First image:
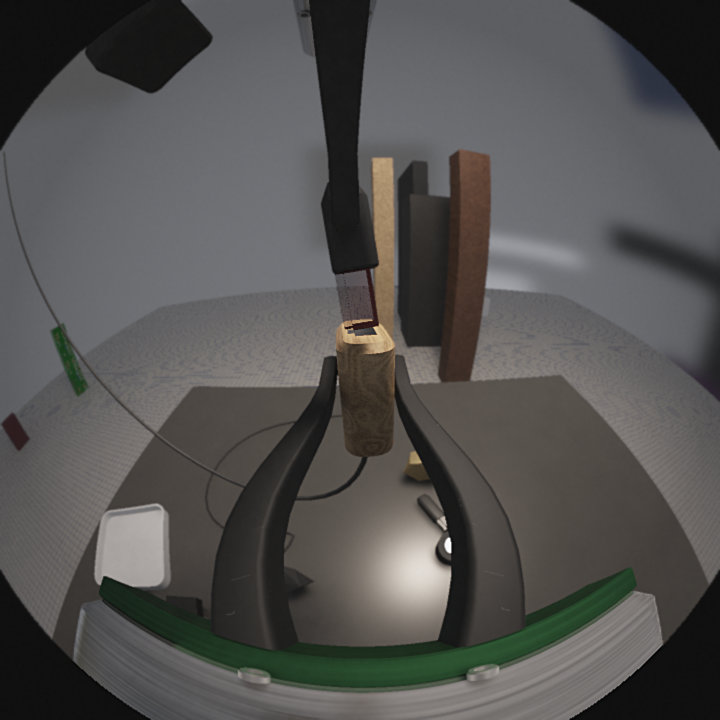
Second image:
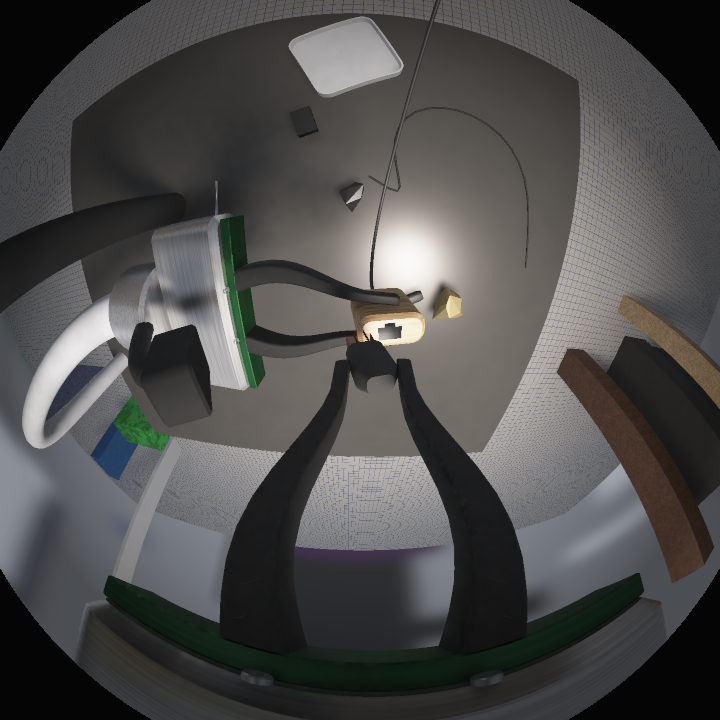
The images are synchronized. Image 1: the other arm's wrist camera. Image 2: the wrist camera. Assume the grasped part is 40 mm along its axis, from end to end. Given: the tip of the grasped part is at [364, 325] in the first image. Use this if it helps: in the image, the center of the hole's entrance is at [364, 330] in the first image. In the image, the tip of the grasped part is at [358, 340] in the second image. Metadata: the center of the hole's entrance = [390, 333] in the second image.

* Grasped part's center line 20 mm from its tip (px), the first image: [352, 252]
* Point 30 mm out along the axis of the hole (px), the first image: [360, 241]
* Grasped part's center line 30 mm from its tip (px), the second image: [373, 370]
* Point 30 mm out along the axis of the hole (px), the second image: [405, 367]
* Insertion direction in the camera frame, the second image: [-0.12, -0.56, 0.82]
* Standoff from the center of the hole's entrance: 6.2 mm
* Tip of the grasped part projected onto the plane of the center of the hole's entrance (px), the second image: [356, 334]
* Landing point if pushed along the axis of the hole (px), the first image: [365, 346]
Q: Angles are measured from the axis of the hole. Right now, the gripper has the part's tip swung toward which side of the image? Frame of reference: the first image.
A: Right
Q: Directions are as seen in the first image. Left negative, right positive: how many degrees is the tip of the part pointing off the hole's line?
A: 7°
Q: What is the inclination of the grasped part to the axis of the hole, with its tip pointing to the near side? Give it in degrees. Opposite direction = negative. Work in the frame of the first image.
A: +5
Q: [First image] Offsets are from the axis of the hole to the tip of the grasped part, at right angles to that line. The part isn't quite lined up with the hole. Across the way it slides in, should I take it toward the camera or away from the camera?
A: away
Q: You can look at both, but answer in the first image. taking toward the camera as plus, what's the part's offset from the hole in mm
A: +17.0 mm
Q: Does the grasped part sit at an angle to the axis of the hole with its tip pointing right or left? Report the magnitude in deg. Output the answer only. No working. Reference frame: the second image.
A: Left, 7 degrees
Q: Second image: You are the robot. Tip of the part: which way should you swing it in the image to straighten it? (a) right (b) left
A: a
